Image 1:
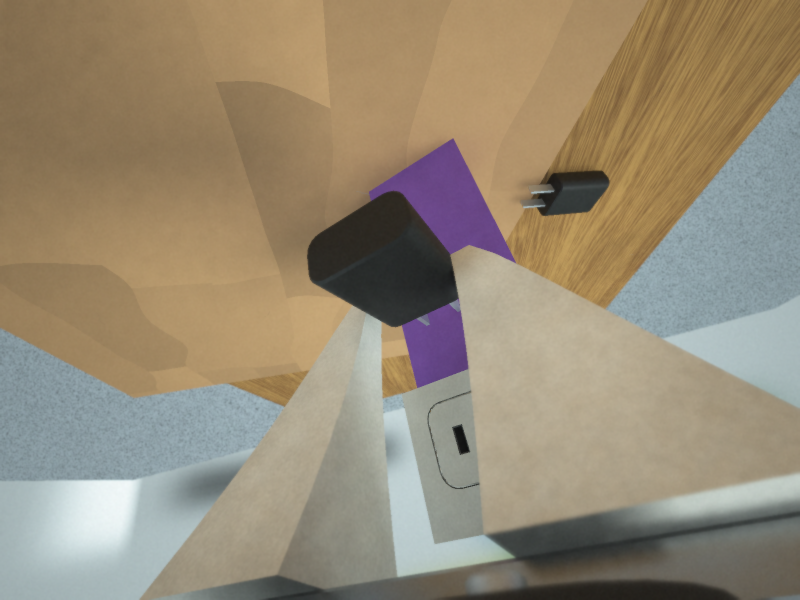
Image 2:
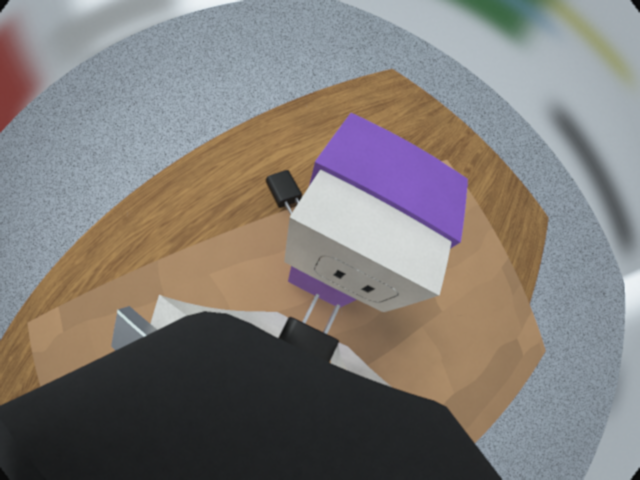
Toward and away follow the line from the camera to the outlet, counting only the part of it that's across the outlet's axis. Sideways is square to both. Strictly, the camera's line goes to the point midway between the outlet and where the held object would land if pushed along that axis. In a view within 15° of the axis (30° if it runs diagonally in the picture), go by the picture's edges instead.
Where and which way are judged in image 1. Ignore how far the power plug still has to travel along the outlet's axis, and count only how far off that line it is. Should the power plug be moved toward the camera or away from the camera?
toward the camera

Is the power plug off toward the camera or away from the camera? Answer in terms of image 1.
away from the camera

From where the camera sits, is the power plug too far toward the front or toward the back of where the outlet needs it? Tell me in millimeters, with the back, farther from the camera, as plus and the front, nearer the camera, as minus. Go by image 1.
+31 mm

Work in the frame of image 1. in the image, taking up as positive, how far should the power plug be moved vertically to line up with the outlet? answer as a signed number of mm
-30 mm

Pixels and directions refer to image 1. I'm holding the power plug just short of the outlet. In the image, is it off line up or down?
up

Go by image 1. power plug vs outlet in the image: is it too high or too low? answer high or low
high
